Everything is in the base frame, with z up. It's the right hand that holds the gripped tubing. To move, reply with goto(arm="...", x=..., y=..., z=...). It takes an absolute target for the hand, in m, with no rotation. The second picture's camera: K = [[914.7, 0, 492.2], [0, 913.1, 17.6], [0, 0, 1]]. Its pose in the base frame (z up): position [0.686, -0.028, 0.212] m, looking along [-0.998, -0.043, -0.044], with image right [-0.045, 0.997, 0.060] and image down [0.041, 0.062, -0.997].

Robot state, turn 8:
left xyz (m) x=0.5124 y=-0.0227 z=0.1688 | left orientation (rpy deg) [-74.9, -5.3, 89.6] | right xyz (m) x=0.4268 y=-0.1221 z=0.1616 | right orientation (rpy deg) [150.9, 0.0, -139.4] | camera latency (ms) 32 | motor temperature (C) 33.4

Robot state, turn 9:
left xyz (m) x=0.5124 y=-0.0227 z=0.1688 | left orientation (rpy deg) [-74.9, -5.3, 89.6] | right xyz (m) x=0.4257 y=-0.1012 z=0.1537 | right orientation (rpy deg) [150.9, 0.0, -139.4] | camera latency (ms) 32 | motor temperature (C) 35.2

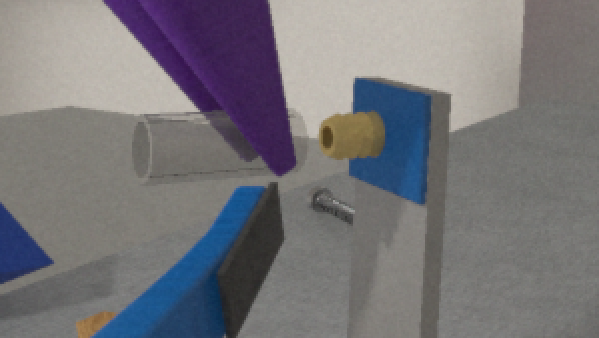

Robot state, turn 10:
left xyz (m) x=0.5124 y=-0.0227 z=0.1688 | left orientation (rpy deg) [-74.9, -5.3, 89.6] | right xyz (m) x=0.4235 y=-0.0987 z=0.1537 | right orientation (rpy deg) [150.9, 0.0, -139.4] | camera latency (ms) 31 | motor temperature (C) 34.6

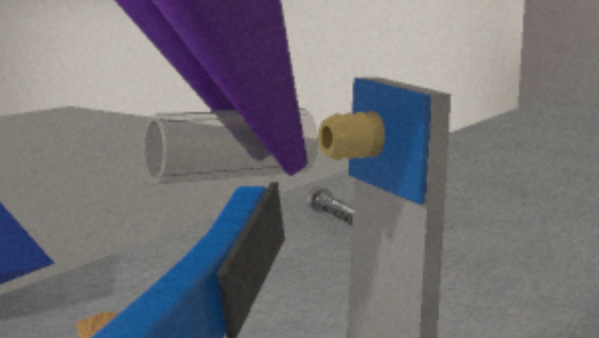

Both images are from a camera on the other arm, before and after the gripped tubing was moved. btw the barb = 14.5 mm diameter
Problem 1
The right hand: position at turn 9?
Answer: x=0.4257 y=-0.1012 z=0.1537
